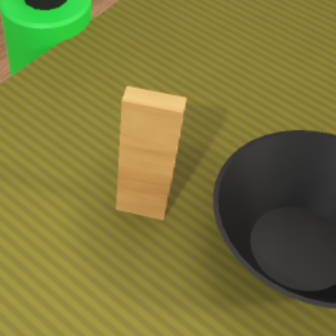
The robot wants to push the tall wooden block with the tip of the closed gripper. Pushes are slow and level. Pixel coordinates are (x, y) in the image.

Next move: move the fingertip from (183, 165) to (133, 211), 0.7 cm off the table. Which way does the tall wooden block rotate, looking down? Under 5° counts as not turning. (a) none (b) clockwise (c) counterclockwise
b
